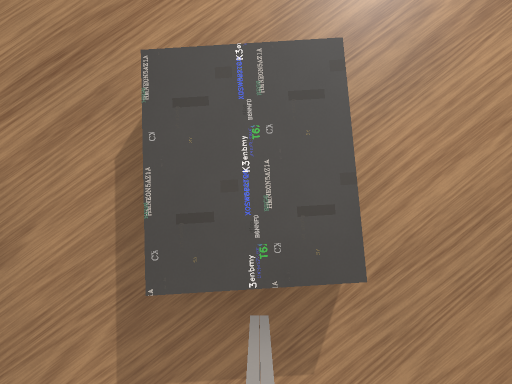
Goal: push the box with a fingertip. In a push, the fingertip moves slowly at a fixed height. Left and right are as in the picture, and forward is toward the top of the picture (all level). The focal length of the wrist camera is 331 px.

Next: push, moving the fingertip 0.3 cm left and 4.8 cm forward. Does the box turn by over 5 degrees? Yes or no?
No

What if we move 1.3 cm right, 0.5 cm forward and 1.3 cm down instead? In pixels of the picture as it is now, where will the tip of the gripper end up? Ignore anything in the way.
(287, 321)

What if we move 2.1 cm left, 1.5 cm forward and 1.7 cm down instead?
(214, 296)

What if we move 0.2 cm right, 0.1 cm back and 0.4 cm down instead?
(263, 342)

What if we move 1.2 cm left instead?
(231, 343)
